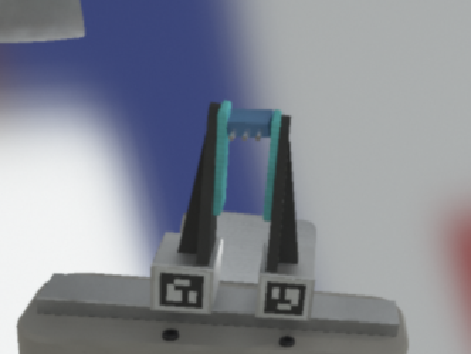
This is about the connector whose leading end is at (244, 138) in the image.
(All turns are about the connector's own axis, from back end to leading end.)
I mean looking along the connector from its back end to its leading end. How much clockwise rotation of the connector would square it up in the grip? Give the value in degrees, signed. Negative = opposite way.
-10.7
